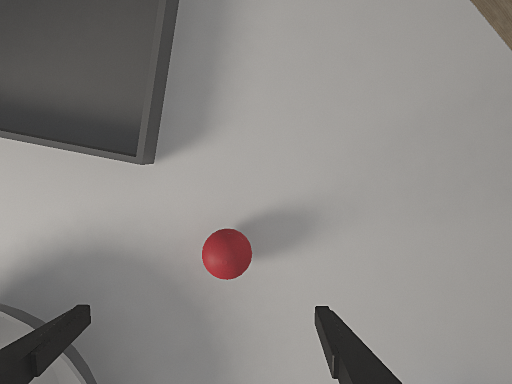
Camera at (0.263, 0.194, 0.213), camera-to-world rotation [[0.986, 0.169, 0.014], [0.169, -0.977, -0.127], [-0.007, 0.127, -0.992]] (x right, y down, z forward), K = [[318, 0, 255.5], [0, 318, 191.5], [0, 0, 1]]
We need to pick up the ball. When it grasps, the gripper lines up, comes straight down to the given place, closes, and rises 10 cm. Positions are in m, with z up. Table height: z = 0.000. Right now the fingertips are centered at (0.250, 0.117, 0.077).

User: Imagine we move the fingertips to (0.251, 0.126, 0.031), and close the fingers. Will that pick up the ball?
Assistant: No

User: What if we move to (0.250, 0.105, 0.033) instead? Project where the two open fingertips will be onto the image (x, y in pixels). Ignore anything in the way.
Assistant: (127, 295) and (297, 295)
